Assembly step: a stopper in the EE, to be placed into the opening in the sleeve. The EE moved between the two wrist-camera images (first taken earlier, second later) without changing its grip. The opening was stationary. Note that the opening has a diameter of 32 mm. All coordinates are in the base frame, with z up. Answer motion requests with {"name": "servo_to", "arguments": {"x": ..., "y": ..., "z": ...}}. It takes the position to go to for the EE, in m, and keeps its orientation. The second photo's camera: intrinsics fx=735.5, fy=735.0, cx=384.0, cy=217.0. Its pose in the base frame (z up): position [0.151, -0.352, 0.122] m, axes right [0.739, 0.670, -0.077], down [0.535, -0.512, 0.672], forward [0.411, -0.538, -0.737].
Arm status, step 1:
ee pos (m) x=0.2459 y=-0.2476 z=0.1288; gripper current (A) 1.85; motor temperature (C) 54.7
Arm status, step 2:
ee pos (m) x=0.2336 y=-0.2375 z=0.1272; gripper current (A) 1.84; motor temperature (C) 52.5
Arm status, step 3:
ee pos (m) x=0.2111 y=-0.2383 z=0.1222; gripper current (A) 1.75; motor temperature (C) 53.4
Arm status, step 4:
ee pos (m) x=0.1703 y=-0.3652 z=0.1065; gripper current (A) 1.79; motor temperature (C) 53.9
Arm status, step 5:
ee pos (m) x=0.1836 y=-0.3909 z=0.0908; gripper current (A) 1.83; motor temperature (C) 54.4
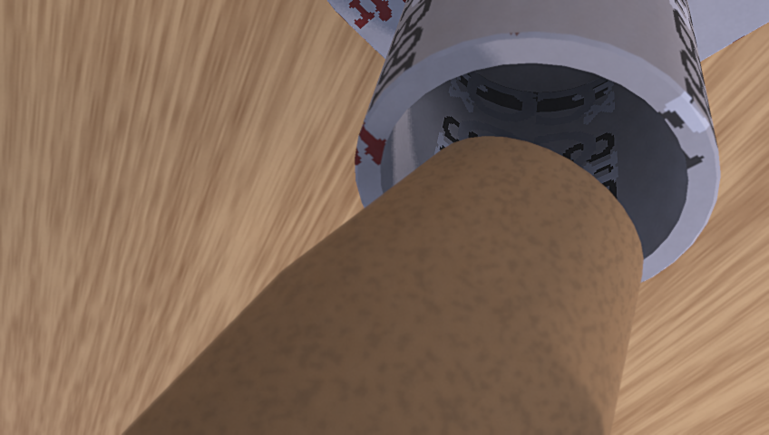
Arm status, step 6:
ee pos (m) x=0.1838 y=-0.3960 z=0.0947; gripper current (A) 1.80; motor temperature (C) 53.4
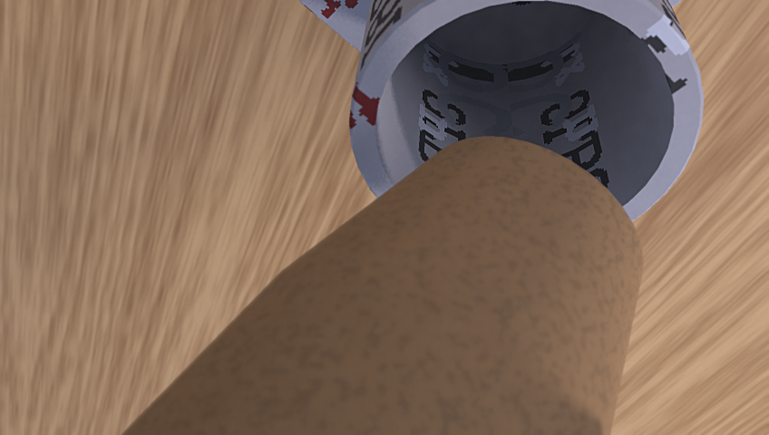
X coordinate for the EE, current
0.1838

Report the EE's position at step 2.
x=0.2336 y=-0.2375 z=0.1272
